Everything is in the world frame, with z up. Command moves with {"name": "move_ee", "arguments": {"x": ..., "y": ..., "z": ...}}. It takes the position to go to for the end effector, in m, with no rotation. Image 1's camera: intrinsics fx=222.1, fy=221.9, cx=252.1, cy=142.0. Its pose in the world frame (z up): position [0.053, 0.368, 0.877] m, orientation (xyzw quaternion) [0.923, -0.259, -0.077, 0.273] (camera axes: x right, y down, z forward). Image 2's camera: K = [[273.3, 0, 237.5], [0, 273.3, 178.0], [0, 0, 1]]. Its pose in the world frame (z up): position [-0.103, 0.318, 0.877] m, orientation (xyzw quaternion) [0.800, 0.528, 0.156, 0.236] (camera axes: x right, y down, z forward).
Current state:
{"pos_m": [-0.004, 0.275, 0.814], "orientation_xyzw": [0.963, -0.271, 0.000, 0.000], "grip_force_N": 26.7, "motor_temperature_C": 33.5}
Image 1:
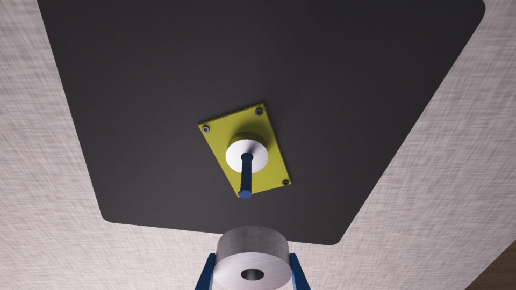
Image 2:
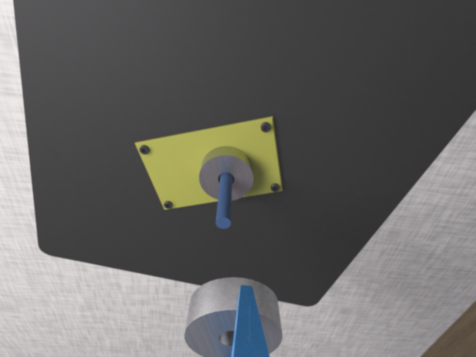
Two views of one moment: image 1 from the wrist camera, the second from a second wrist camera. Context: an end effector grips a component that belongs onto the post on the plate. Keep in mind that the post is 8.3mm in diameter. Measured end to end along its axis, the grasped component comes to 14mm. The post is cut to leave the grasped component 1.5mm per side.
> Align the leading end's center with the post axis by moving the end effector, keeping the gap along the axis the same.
{"name": "move_ee", "arguments": {"x": -0.012, "y": 0.272, "z": 0.814}}
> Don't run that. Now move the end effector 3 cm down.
{"name": "move_ee", "arguments": {"x": -0.004, "y": 0.275, "z": 0.784}}
